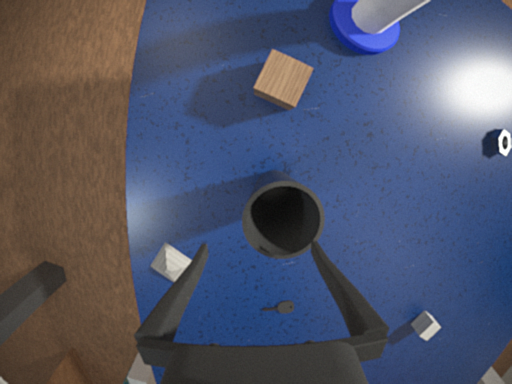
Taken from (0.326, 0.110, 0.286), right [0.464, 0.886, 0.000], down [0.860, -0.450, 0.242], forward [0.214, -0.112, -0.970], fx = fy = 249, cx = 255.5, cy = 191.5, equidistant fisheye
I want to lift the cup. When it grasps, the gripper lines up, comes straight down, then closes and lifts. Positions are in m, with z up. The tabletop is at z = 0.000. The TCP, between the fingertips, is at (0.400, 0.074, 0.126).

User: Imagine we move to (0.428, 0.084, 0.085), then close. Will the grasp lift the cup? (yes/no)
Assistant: no

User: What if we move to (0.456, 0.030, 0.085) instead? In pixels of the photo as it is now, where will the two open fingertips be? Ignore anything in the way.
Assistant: (207, 292) and (283, 291)

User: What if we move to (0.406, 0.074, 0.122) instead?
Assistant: (212, 253) and (312, 250)
